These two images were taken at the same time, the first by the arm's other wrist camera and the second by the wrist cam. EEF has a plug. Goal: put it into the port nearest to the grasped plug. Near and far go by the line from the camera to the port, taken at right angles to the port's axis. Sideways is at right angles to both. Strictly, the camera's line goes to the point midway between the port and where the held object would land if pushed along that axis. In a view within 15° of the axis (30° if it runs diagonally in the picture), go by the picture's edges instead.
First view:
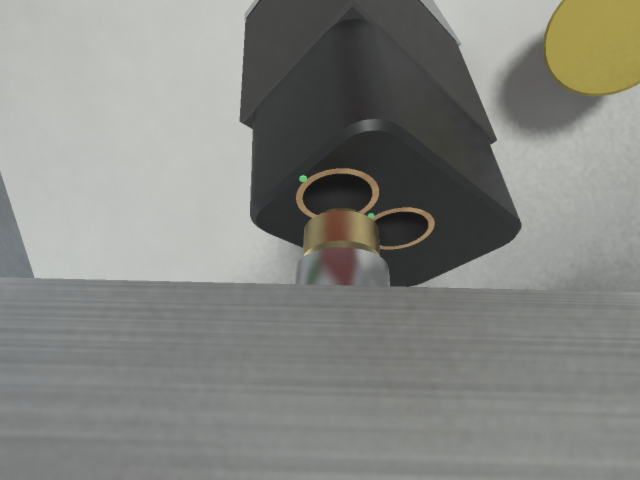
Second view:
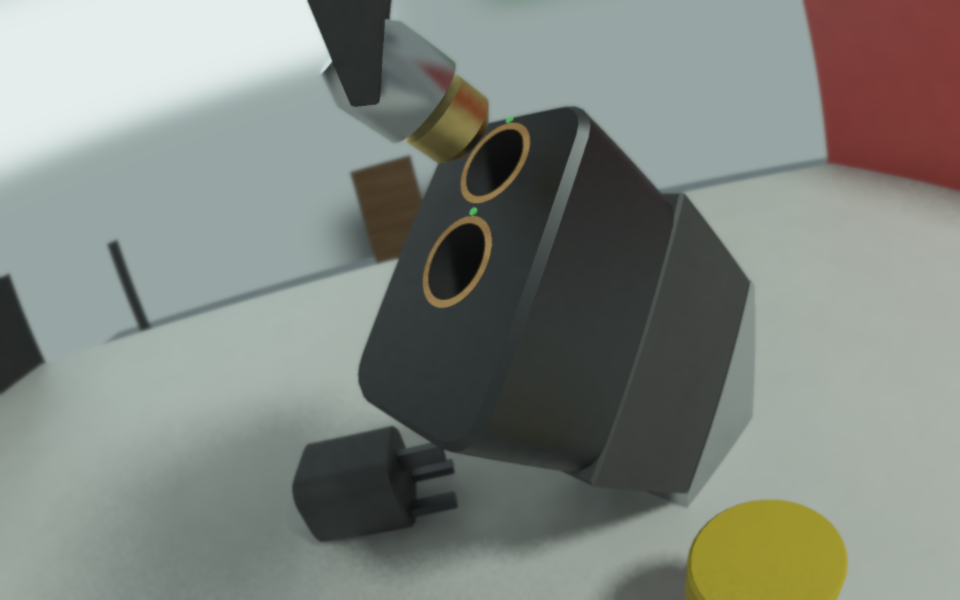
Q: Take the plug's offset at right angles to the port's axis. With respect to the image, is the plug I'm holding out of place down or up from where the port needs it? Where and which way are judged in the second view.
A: up
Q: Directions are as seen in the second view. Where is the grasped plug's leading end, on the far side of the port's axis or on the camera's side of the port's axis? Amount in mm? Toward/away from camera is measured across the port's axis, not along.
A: camera's side, 0.6 mm
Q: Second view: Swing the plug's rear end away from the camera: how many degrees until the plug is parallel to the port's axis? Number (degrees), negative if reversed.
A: -5.0
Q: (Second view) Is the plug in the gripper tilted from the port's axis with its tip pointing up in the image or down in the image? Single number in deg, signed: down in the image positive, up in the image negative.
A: 0.7
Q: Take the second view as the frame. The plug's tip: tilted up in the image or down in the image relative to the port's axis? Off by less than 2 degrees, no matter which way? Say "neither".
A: neither
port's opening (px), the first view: [337, 197]
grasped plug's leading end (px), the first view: [341, 223]
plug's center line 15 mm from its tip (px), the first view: [341, 275]
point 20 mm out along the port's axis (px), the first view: [344, 260]
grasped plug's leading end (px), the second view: [468, 135]
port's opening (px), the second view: [493, 161]
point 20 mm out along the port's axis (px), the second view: [431, 117]
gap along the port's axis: 10.0 mm
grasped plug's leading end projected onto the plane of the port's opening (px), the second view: [498, 157]
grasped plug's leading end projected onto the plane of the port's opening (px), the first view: [337, 193]
